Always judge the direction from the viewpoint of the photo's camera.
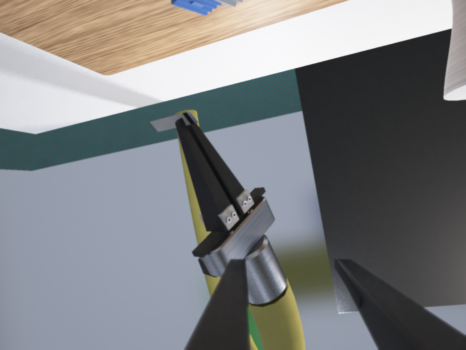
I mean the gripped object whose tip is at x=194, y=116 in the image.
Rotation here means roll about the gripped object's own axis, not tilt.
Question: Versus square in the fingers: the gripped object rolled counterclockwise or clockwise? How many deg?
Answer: counterclockwise, 16°
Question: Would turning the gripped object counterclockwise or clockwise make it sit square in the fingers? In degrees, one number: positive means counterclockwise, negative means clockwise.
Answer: -16
